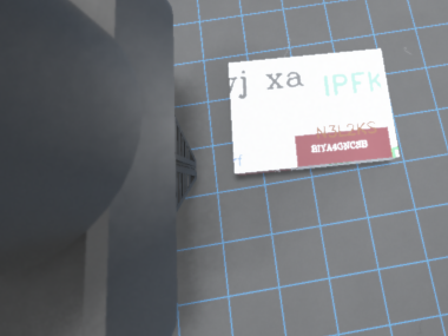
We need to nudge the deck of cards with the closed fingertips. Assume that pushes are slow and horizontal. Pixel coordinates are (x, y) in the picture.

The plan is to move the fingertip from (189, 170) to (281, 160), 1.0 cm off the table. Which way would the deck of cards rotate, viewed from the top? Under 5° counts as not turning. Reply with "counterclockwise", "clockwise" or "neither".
counterclockwise
